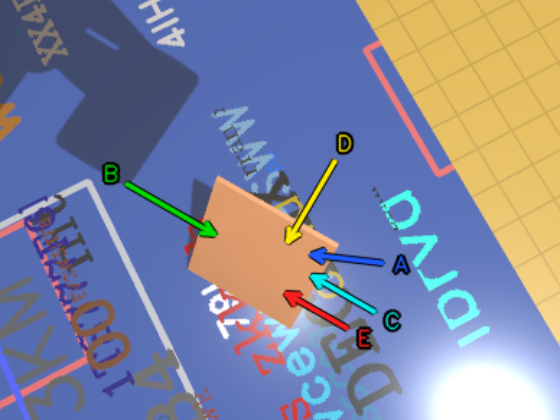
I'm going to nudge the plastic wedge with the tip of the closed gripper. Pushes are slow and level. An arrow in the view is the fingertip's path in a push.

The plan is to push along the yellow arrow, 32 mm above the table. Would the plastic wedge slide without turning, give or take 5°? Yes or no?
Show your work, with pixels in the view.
The push goes from (334, 161) to (288, 241).
In the view, it goes mostly down.
The center of mass is at (264, 248). Projected to the push's height, it's at (262, 243).
The push's line passes right of the center of mass.
Pushing down, right of the center of mass, turns it clockwise.
Answer: No
